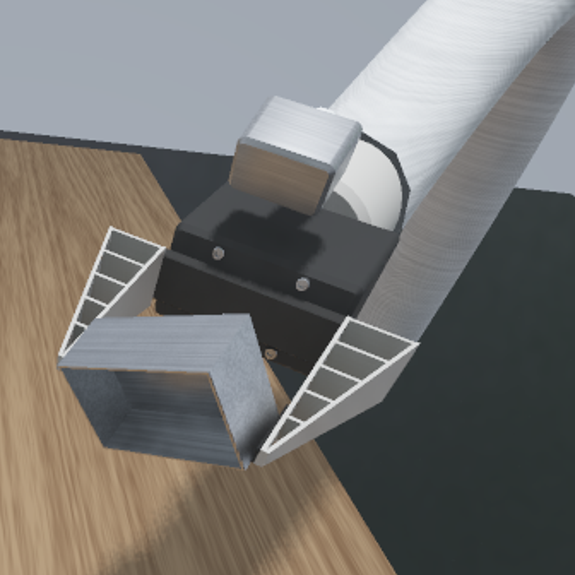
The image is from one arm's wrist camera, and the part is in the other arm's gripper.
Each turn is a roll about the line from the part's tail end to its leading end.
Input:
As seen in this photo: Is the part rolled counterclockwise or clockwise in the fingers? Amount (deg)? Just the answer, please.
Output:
29° counterclockwise
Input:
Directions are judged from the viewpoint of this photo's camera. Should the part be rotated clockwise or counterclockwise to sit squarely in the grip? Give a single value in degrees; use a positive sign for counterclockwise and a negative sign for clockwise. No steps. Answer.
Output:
-29
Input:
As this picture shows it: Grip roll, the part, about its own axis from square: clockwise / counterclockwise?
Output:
counterclockwise
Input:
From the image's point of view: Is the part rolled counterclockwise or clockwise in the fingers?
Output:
counterclockwise
